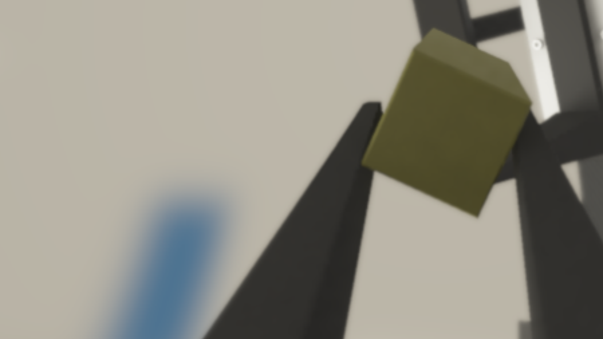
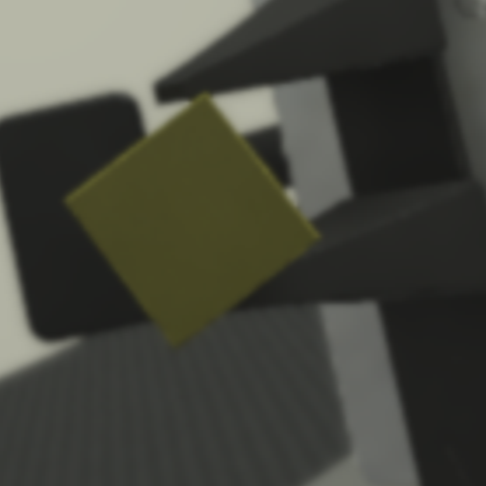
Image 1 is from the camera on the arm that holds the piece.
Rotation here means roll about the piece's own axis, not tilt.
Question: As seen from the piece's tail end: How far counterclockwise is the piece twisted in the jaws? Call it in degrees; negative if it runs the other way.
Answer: -26
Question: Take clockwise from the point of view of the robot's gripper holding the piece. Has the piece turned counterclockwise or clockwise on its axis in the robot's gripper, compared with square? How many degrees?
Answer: clockwise, 26°
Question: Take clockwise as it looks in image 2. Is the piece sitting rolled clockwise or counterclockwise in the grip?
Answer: counterclockwise
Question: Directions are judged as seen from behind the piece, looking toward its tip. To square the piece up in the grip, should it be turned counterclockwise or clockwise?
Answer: counterclockwise
